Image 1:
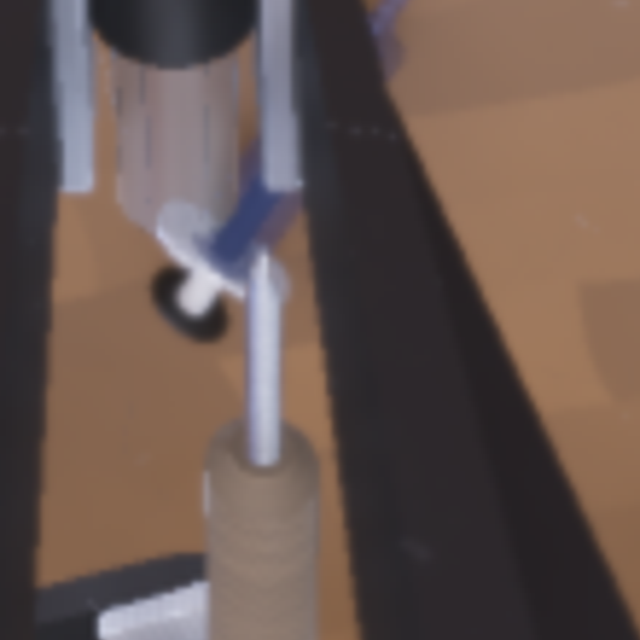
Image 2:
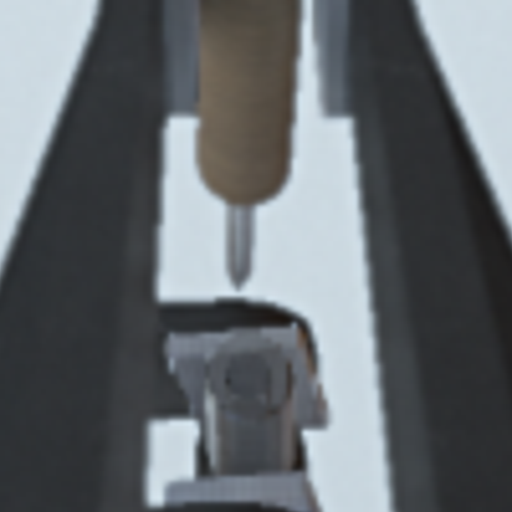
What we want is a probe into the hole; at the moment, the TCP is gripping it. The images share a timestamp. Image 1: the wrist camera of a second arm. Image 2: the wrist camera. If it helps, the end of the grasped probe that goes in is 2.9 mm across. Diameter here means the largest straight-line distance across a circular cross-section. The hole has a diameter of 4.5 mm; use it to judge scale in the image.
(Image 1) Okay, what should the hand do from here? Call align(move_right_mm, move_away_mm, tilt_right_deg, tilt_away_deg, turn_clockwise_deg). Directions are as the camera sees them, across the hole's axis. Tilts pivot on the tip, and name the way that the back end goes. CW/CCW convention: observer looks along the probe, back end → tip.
align(-5.9, 0.7, 1, -2, 0)
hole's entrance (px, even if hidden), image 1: (179, 195)
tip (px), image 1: (263, 252)
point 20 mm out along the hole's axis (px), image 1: (186, 399)
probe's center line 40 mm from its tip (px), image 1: (261, 613)
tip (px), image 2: (237, 290)
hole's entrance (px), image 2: (248, 375)
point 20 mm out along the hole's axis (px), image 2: (245, 263)
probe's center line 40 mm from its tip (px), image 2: (249, 46)
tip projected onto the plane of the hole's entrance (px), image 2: (238, 314)
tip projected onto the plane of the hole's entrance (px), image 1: (262, 204)

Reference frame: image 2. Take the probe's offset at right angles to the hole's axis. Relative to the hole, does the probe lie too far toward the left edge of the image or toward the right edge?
It lies too far toward the left edge.

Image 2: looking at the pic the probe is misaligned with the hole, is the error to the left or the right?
to the left
